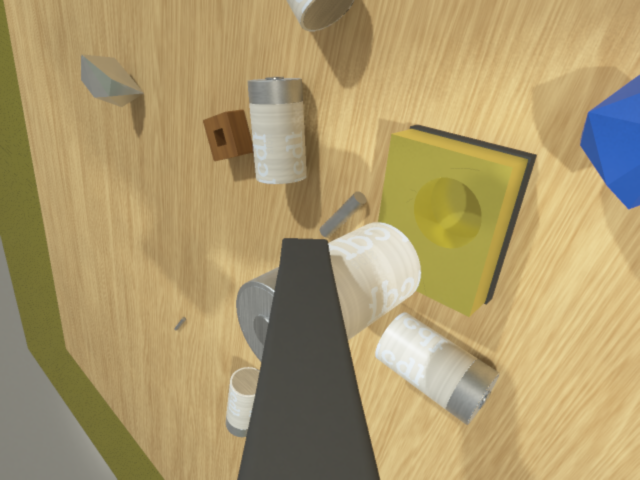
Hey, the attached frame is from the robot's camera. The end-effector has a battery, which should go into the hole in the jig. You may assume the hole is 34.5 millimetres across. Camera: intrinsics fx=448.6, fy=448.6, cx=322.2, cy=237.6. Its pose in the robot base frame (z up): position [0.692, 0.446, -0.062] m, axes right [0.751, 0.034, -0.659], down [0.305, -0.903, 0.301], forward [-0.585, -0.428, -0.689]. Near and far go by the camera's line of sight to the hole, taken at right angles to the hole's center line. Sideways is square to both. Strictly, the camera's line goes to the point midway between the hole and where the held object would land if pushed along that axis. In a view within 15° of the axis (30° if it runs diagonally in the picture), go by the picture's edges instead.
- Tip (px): (385, 261)
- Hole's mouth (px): (446, 213)
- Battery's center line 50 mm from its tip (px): (293, 315)
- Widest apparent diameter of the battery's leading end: 83 px
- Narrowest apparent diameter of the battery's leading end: 60 px
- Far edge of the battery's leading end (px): (360, 275)
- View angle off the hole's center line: 31 deg
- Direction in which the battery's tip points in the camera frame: [0.69, -0.32, 0.65]
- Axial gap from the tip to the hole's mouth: 0.0506 m
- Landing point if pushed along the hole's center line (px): (445, 225)
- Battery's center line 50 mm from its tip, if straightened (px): (297, 314)

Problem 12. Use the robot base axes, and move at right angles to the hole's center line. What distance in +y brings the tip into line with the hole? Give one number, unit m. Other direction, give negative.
0.0060

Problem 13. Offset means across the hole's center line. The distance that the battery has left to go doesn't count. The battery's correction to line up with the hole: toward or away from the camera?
Toward

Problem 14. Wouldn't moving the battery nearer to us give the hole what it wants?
Yes

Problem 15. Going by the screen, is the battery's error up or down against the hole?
The error is down on the screen.

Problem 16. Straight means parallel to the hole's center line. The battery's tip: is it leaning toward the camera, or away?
toward

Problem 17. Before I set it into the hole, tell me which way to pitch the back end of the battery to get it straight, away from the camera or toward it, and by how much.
Toward the camera by 3°

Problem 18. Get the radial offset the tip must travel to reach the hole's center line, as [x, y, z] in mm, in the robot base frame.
[-0.6, 6.0, 0.0]

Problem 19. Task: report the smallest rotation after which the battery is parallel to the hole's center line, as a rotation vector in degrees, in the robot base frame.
[-2, 2, 0]

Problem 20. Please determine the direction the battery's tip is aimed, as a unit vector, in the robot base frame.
[0.04, 0.03, -1.00]
